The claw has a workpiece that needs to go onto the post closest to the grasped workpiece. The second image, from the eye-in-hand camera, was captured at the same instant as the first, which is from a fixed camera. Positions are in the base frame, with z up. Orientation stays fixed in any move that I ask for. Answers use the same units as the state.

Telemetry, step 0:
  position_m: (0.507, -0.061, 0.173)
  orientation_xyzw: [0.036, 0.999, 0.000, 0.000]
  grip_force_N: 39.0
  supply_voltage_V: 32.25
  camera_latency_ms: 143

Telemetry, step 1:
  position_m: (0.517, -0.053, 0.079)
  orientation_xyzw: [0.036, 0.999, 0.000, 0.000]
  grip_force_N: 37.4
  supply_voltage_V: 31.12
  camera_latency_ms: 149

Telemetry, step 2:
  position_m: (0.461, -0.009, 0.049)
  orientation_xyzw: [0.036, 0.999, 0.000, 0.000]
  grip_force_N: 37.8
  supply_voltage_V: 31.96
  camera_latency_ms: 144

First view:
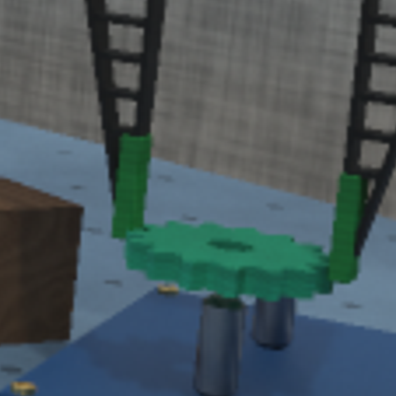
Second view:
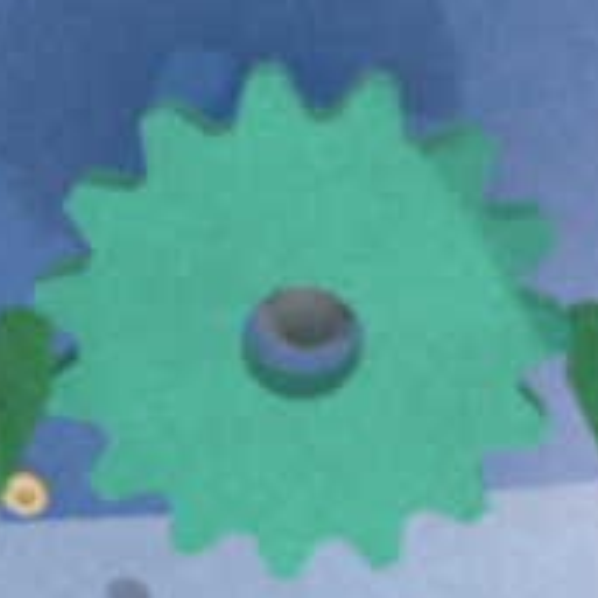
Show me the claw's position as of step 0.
(0.507, -0.061, 0.173)
